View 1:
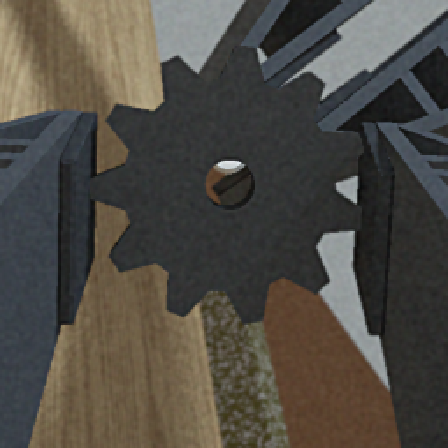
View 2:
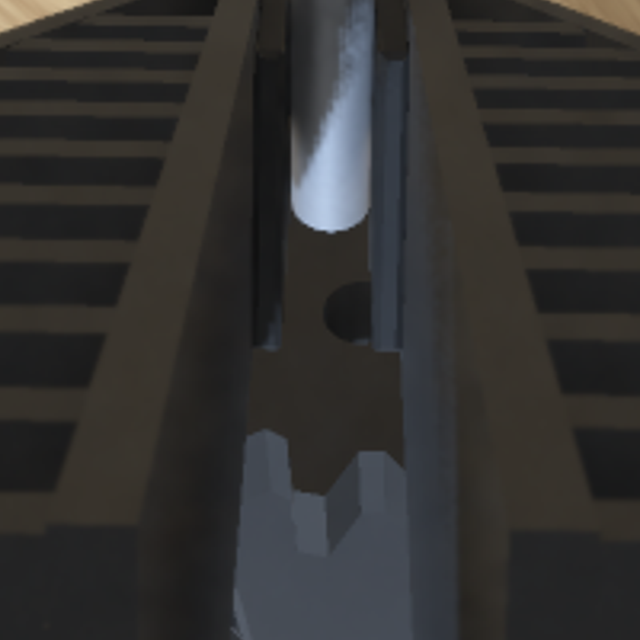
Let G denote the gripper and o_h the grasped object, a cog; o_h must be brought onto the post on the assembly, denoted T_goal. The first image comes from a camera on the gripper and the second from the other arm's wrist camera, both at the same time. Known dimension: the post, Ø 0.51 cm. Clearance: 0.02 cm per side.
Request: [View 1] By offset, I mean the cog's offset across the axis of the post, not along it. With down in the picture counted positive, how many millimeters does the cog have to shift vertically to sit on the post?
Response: -3 mm
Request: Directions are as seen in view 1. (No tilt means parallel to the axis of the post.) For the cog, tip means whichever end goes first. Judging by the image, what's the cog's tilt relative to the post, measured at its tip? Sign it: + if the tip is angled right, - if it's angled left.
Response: -2.4°
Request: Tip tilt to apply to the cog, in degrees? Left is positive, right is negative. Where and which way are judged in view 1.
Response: -2.4°
